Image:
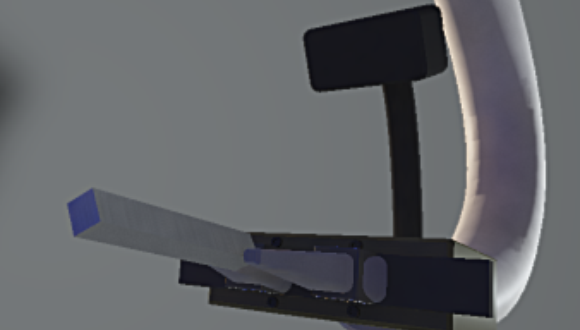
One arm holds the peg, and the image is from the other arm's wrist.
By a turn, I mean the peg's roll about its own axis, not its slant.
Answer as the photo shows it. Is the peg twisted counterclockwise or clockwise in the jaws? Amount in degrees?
25.6° counterclockwise
